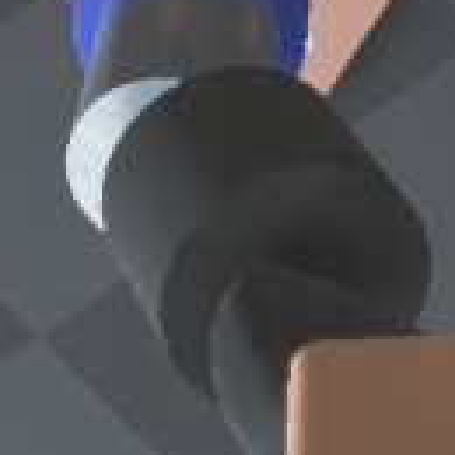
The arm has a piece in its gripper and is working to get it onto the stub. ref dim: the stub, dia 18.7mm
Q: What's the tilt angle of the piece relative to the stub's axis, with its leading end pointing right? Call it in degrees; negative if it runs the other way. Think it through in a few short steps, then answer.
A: Leading end at [228, 186]
20 mm back along its center line: [300, 295]
If it were straight, that would be at [215, 302]
The difference has a component of 83.0 px right
At about 11.95 px/mm, that's 83.0 / 11.95 = 6.9 mm
Its rear end leans asin(6.9 / 20) = 20° that way, so its leading end points left
Answer: -20
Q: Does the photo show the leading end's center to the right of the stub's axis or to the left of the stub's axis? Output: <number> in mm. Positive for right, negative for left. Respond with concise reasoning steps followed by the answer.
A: Leading end at [228, 186], stub at [168, 168]
Gap along the axis ≈ 4.3 mm
Pushed straight on, it lands at [231, 163]
Its miss has a component of 62.0 px right
Scale that way ≈ 10.81 px/mm
Offset = 62.0 / 10.81 = 5.7 mm
Answer: +5.7
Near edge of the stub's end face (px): [179, 79]
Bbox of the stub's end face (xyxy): [67, 78, 267, 254]
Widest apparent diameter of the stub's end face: 202 px
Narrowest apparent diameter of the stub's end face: 174 px
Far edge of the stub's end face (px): [157, 253]
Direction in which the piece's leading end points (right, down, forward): [-0.38, -0.53, 0.76]
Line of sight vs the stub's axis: 29°
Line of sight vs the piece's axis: 33°
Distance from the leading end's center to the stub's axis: 5.9 mm
